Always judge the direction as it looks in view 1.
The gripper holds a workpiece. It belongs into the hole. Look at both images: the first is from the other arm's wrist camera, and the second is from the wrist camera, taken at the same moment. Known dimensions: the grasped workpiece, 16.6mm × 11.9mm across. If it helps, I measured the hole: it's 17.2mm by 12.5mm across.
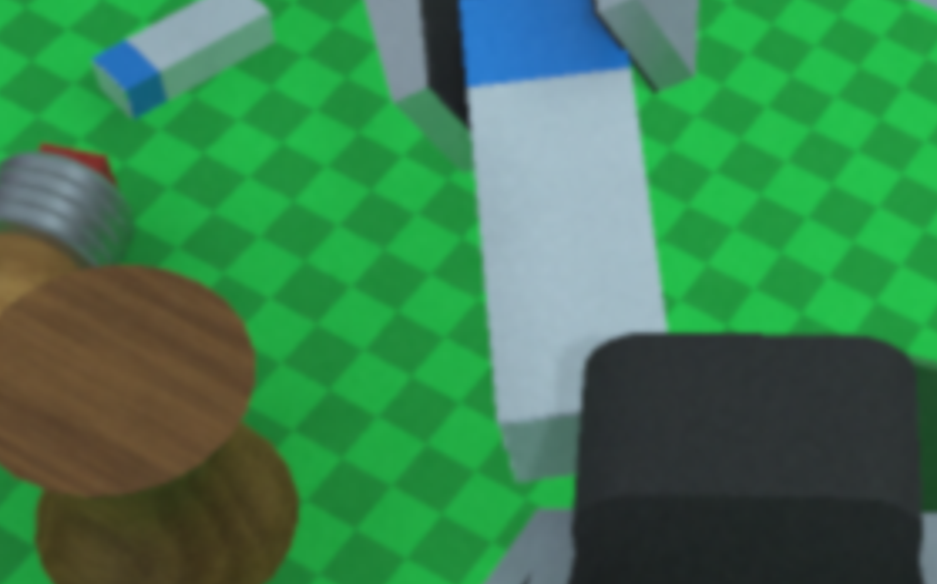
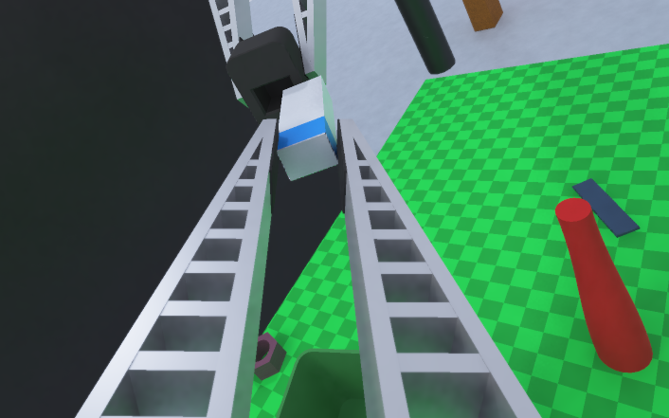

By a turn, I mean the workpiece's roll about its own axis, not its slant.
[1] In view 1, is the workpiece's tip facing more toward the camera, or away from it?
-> Toward
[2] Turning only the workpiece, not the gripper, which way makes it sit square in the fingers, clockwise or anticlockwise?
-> Anticlockwise
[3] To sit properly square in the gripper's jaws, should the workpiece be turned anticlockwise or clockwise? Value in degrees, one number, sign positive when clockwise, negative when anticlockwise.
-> -23
